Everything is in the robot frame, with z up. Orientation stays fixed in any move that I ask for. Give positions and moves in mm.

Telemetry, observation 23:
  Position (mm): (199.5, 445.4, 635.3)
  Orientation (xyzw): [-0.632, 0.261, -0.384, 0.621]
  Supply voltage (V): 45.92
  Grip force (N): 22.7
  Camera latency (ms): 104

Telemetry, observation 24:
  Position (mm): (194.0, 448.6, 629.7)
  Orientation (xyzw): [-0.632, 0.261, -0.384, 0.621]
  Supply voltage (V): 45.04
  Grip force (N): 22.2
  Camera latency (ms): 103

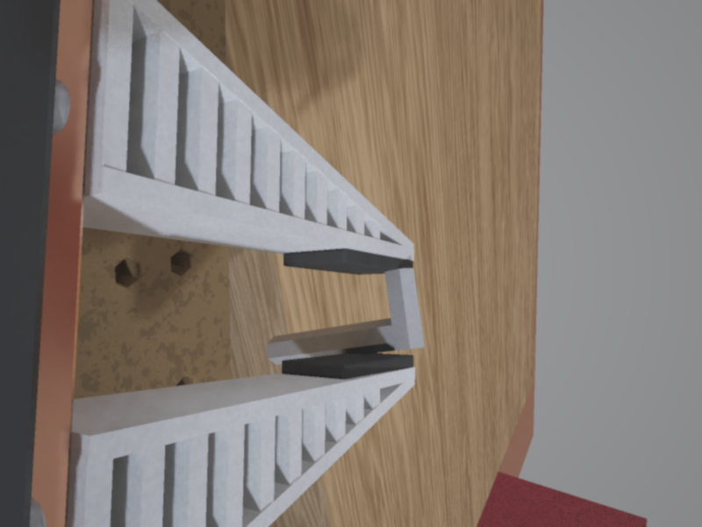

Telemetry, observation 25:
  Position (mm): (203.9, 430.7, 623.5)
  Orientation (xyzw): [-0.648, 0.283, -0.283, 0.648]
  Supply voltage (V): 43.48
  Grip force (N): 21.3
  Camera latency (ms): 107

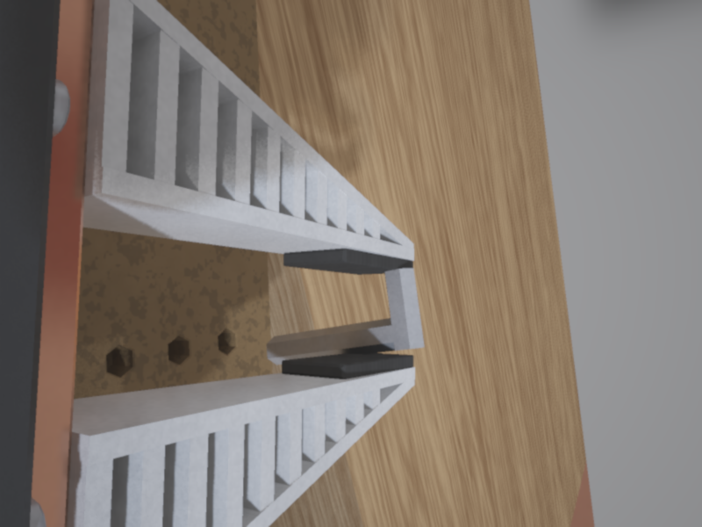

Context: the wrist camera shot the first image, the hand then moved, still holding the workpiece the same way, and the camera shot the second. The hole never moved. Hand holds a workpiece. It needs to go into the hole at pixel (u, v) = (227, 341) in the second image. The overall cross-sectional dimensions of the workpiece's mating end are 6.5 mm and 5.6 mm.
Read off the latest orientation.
[-0.648, 0.283, -0.283, 0.648]
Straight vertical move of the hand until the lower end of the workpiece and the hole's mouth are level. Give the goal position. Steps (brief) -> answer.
Now at (203.9, 430.7, 623.5)
Move by (0.0, 0.0, -18.1)
x: 203.9 + 0.0 = 203.9
y: 430.7 + 0.0 = 430.7
z: 623.5 - 18.1 = 605.4
=> (203.9, 430.7, 605.4)
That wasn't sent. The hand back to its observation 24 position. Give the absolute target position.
(194.0, 448.6, 629.7)
